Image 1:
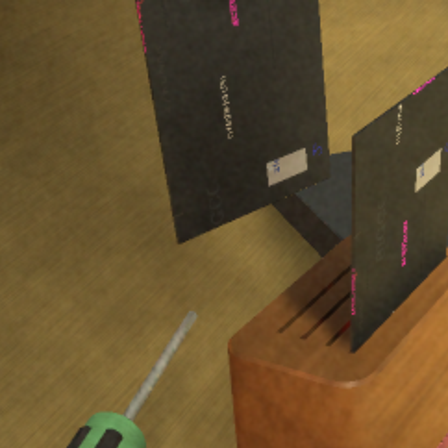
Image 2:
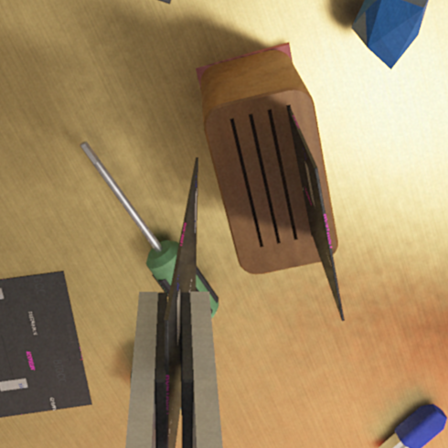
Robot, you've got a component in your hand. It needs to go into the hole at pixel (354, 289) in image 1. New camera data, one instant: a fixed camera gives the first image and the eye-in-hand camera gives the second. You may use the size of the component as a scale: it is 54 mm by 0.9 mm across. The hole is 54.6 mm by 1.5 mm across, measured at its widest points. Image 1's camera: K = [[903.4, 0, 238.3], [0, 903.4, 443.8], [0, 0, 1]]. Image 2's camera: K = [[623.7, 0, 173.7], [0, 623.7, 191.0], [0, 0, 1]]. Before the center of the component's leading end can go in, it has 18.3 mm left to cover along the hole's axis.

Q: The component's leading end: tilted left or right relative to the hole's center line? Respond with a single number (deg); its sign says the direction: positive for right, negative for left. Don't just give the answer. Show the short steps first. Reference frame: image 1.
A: Leading end at (258, 209)
30 mm back along its center line: (244, 90)
If it were straight, that would be at (251, 91)
The difference has a component of 7.2 px left
At about 4.13 px/mm, that's 7.2 / 4.13 = 1.7 mm
Its rear end leans asin(1.7 / 30) = 3° that way, so its leading end points right
Answer: 3

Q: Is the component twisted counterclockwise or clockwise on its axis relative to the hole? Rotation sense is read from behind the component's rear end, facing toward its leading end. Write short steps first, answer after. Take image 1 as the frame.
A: Across its leading end, its midline runs from (182, 242) to (326, 178)
Matched to the hole, that would run from (202, 246) to (307, 176)
So it's rolled about 15° clockwise
Answer: clockwise

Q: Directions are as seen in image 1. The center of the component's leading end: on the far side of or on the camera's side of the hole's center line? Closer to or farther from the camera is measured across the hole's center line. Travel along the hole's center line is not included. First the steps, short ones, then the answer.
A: Image 1: leading end at (258, 209), hole at (354, 289)
Image 2: leading end at (195, 228), hole at (265, 182)
Let g be the gap along the axis, d the offset away from image 1's camera, and s the offset to the right in image 1
s ≈ -24.6 mm
In image 1 it looks 21.0 mm out along the axis: 0.87 g + 0.49 d + 0.03 s = 21.0
In image 2 it looks 9.6 mm out along the axis: 0.45 g - 0.78 d - 0.43 s = 9.6
Solving: g = 18.3 mm, d = 11.8 mm
Answer: far side

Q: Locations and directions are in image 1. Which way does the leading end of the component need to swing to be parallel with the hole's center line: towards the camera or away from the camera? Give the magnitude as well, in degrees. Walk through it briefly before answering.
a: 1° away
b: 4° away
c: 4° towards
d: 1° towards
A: If it were straight, the component would be seen about 66° from end-on
It's seen about 70° from end-on
Its rear end leans 70 - 66 = 4° away from the camera, so its leading end points towards the camera
Answer: b

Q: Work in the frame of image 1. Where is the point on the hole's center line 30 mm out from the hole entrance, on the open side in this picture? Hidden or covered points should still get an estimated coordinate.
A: (355, 179)

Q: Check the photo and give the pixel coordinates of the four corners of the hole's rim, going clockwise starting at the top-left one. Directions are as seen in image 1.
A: (301, 336), (396, 246), (401, 247), (306, 338)

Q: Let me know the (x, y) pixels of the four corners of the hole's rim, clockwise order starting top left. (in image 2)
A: (248, 116), (253, 115), (280, 241), (276, 242)

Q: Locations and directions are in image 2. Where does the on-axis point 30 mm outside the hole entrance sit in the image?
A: (275, 222)

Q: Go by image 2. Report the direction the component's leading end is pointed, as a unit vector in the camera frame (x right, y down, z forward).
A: [0.11, -0.44, 0.89]

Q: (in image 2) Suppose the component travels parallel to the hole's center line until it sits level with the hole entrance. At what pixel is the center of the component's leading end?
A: (195, 203)

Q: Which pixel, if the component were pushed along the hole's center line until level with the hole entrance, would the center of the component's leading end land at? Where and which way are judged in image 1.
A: (262, 271)
